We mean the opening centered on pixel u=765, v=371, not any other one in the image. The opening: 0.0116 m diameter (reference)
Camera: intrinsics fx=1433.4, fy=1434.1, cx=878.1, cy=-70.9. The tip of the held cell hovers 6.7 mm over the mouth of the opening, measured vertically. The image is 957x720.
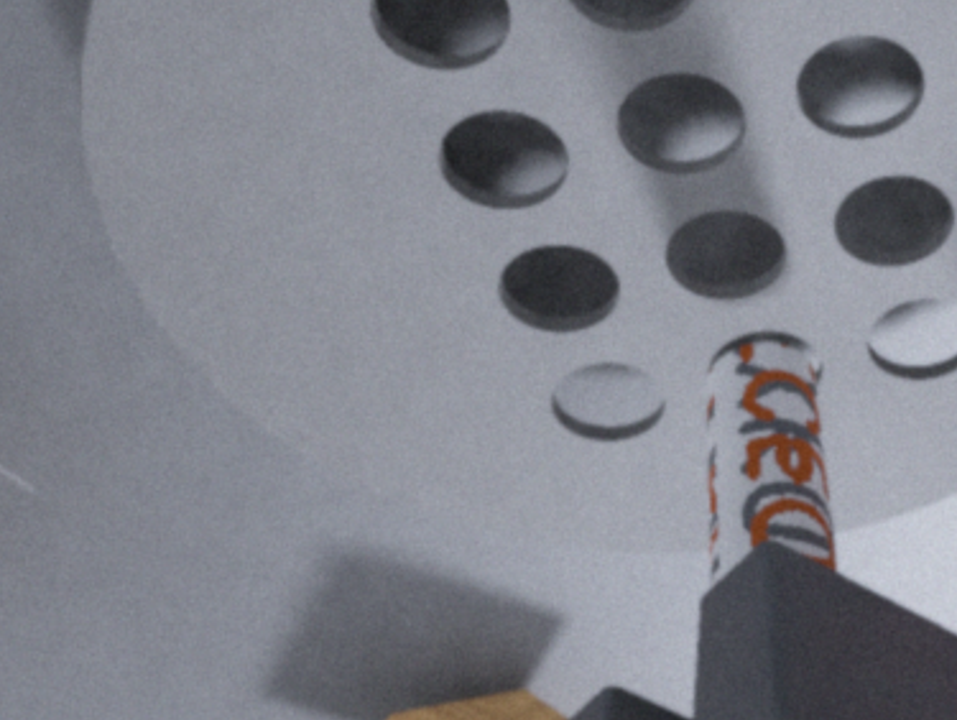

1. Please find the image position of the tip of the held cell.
(761, 381)
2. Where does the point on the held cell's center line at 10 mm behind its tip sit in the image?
(766, 462)
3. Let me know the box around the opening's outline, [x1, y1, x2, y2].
[708, 331, 822, 410]
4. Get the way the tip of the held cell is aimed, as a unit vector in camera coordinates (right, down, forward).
[-0.12, -0.44, 0.89]
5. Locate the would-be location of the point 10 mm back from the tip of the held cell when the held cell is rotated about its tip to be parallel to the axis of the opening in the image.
(762, 468)
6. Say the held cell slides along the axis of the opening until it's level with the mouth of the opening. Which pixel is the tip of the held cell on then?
(760, 329)
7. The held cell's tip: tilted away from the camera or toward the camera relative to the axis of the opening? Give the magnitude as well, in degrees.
4° away
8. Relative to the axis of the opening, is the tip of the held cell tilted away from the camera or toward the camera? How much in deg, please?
4° away
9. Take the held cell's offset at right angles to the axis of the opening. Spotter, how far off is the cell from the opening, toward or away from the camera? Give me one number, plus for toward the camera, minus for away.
+6.1 mm
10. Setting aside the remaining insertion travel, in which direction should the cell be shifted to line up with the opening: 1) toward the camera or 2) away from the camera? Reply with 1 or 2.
2
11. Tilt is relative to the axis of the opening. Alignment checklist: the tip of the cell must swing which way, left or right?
right
